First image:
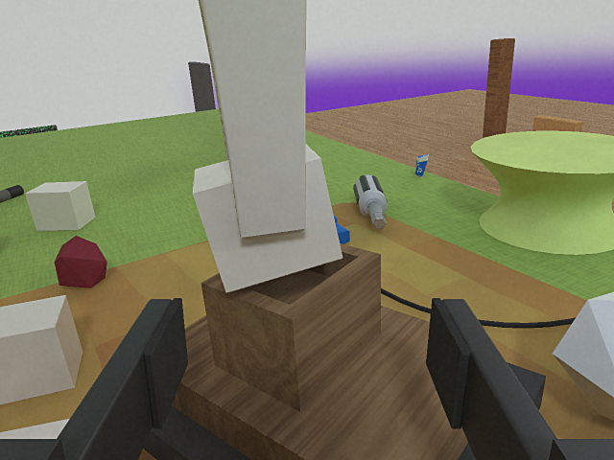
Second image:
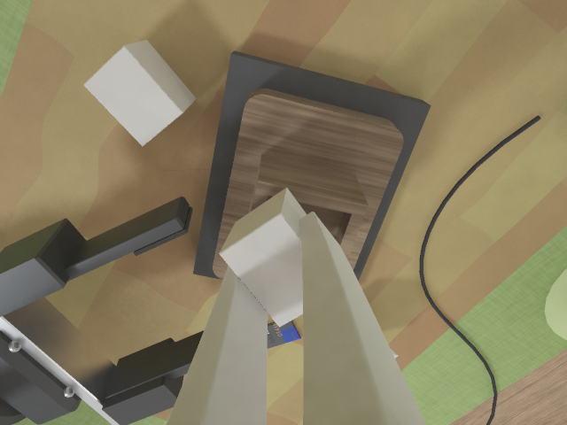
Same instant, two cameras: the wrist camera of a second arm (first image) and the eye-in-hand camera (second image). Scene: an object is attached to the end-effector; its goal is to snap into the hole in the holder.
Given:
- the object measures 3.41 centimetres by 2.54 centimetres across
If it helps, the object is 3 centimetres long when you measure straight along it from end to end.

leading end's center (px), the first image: (279, 258)
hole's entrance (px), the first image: (294, 267)
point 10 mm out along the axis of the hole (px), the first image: (291, 239)
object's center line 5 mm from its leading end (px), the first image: (275, 243)
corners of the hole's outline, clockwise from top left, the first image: (225, 280), (296, 239), (358, 256), (290, 304)
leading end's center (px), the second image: (285, 237)
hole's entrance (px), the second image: (302, 232)
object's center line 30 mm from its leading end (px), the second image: (280, 272)
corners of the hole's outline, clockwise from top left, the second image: (268, 195), (351, 213), (332, 265), (254, 249)
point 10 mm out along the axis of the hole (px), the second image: (303, 244)
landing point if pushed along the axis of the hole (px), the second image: (285, 229)
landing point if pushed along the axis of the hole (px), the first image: (280, 277)

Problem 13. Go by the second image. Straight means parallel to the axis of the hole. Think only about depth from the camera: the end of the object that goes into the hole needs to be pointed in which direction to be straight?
Toward the camera

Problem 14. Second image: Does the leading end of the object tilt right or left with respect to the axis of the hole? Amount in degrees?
right, 4°

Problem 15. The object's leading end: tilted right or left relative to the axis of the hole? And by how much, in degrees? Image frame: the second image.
right, 4°

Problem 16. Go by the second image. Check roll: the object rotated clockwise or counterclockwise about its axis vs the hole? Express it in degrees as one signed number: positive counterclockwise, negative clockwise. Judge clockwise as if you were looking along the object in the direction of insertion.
-40

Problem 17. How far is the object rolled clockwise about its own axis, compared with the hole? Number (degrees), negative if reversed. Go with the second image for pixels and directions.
+40

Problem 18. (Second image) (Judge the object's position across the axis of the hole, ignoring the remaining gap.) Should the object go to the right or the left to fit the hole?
It should go to the right.

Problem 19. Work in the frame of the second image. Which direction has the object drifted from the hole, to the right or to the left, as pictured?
It has drifted to the left.

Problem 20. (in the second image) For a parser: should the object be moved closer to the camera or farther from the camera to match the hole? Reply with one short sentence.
It should be moved farther from the camera.

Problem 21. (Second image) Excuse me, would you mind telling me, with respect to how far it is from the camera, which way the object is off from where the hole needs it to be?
Too near the camera

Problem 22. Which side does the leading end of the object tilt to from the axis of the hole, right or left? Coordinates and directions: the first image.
right

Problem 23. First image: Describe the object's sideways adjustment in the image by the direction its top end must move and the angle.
Right, 9°
